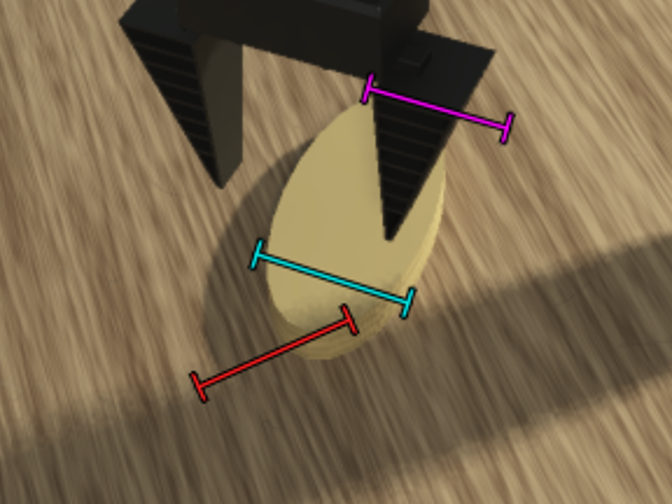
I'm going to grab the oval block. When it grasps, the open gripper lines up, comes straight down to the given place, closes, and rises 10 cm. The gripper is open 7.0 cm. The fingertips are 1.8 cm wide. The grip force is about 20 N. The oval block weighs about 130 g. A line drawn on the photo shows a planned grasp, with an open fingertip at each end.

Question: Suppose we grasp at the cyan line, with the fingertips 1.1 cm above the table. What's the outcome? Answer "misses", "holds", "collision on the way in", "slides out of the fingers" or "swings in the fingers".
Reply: holds
